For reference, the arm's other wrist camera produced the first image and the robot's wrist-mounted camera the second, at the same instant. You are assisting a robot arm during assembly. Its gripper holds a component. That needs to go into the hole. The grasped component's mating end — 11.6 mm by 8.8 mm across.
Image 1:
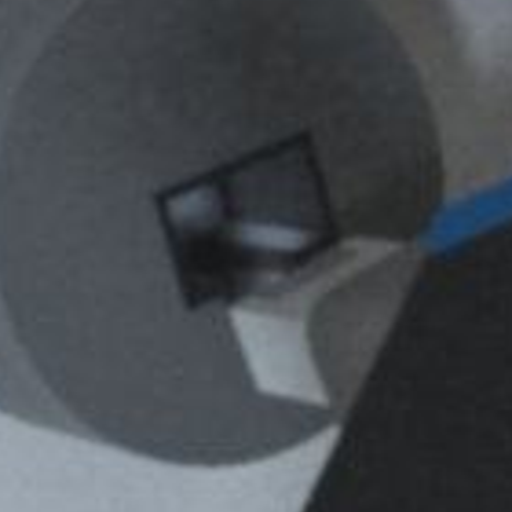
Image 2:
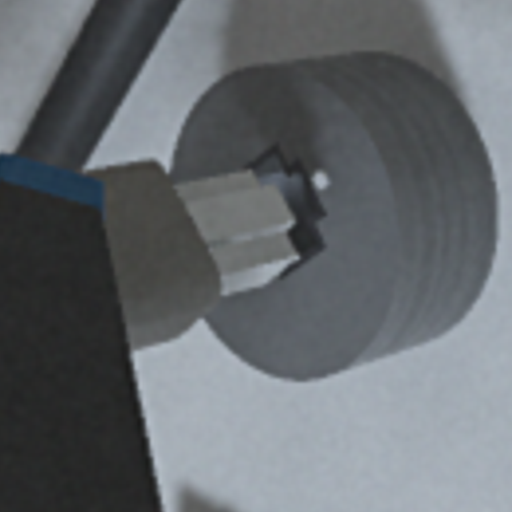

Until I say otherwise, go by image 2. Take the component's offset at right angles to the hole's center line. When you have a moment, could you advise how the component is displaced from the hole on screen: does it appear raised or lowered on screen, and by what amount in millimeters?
Lowered, 1.3 mm
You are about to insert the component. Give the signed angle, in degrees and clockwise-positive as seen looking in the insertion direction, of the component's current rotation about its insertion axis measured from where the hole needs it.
-5°
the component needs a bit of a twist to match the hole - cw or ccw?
cw
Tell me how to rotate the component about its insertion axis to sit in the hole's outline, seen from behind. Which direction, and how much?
Clockwise, 5 degrees
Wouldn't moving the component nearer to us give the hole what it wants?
No
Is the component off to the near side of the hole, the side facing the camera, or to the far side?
near
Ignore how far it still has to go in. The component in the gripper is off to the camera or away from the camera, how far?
To the camera, 6.0 mm.
